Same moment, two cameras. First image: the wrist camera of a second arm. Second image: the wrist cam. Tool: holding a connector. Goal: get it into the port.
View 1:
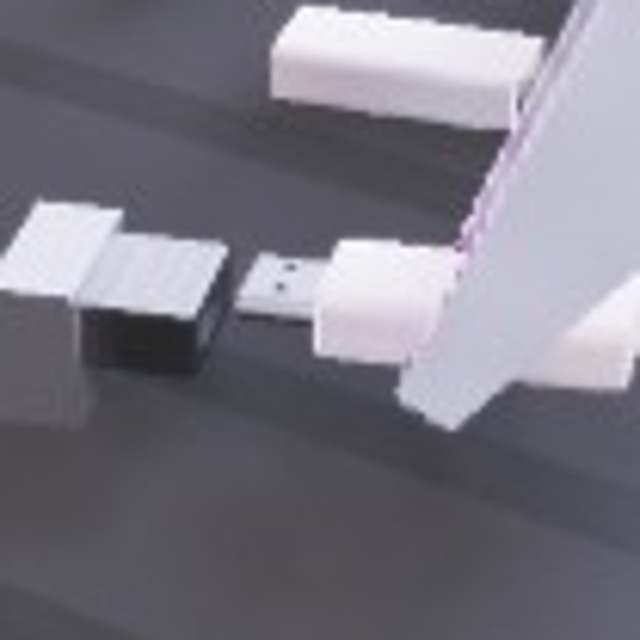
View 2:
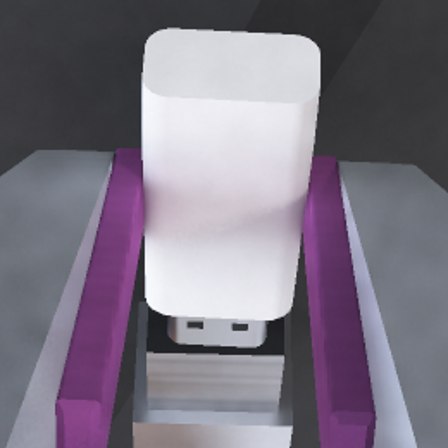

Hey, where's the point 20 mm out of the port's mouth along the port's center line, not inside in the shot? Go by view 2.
(222, 181)
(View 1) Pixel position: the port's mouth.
(212, 312)
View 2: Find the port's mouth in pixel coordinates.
(216, 324)
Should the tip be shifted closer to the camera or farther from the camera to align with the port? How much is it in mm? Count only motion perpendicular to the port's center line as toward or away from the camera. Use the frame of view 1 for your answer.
farther, 2 mm
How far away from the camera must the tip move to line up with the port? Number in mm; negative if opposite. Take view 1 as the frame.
2
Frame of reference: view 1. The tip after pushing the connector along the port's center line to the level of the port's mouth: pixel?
(211, 281)
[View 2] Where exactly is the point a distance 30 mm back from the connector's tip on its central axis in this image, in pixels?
(230, 94)
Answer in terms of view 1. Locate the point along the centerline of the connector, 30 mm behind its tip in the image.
(601, 329)
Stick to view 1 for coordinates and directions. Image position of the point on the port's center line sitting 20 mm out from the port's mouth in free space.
(442, 340)
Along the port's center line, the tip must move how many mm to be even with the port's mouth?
3 mm
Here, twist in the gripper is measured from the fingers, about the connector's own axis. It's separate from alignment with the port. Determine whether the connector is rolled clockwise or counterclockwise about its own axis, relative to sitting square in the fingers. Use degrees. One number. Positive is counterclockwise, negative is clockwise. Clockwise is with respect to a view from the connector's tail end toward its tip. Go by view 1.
0
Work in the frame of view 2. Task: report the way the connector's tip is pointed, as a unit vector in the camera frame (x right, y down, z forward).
[-0.03, 0.56, 0.83]
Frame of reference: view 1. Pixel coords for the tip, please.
(247, 285)
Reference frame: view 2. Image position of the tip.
(216, 334)
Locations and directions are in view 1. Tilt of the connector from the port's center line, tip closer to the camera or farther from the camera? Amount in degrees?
0 deg
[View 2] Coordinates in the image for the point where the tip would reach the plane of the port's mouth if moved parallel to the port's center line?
(216, 354)
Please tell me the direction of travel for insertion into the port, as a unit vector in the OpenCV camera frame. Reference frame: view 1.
[-0.96, -0.16, 0.23]
